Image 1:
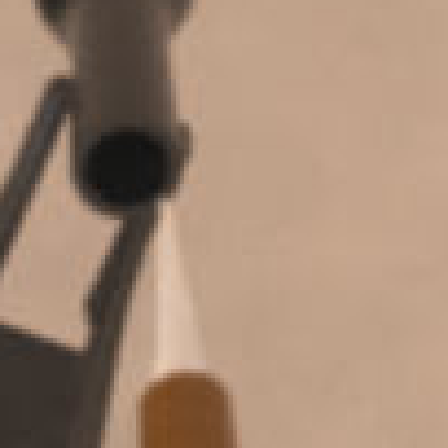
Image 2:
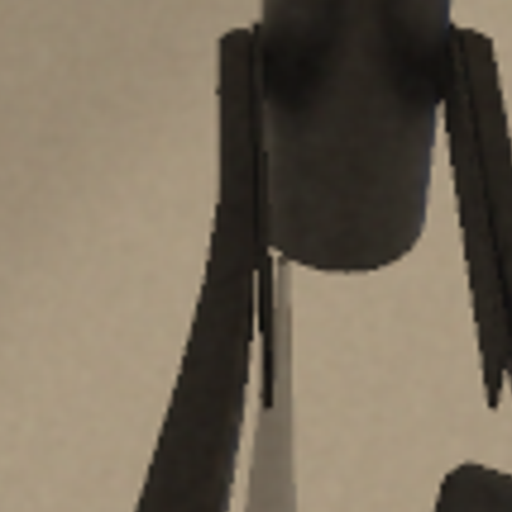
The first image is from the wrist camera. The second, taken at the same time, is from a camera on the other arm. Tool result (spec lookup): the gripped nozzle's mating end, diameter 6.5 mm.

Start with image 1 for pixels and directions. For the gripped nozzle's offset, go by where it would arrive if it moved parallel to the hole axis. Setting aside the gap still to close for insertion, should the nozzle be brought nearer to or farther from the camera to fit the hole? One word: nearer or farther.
nearer
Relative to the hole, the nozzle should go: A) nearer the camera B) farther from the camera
A
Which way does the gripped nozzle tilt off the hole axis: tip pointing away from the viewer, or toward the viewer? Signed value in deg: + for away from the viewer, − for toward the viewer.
0
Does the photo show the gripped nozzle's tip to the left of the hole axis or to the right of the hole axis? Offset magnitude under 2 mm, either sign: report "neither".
Right
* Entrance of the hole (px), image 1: (126, 168)
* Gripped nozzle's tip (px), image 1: (164, 203)
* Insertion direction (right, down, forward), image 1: [0.01, -0.67, 0.74]
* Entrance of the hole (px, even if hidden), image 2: (339, 210)
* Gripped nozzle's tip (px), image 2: (282, 260)
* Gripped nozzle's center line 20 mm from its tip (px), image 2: (276, 392)
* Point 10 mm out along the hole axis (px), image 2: (334, 282)
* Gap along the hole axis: 7.7 mm
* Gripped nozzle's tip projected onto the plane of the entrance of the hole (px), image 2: (285, 204)
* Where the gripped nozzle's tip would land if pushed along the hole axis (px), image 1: (161, 176)
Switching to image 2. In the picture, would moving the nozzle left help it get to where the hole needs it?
No
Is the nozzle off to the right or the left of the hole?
It's off to the left.
